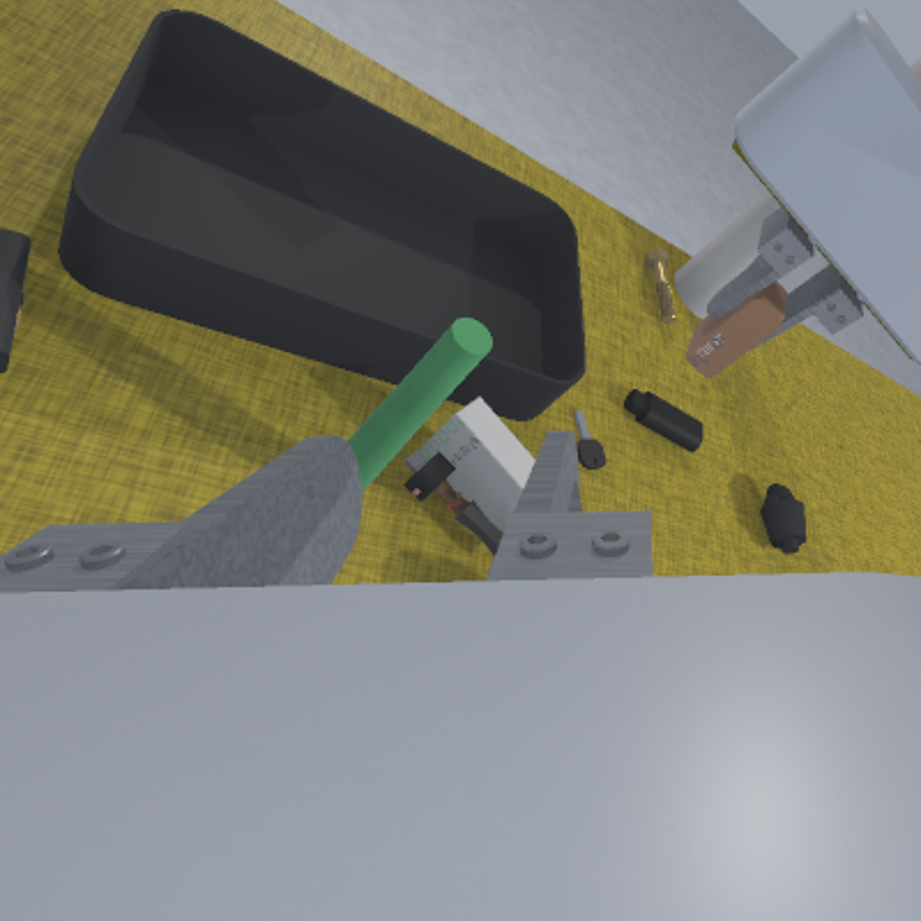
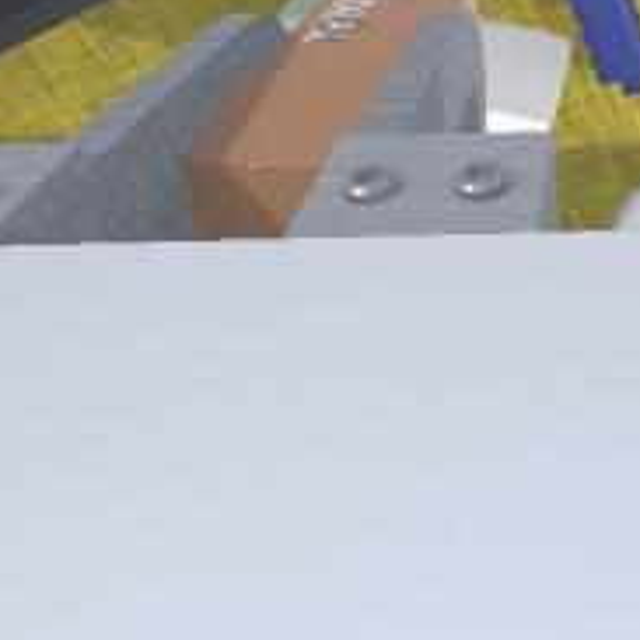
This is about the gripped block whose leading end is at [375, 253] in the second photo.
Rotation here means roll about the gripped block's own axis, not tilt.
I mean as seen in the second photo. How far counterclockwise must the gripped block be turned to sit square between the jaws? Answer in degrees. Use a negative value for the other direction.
4
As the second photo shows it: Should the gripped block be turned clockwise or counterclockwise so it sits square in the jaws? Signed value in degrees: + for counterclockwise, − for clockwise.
4
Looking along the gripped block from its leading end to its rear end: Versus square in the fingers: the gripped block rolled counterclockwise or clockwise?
counterclockwise
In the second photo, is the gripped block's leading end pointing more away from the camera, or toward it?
away
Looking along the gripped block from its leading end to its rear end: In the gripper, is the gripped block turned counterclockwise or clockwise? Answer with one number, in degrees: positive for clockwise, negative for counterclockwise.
-4
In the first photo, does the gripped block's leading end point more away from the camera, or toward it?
toward
